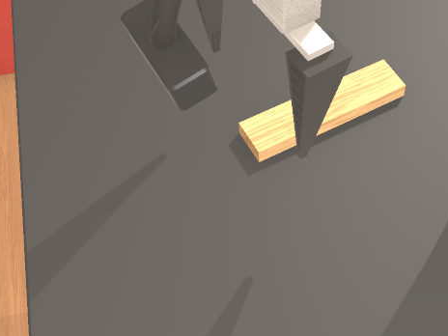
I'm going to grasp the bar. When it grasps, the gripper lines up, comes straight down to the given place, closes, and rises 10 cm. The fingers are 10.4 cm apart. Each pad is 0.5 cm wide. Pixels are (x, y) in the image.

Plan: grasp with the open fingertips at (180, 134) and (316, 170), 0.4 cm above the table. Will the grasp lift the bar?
No
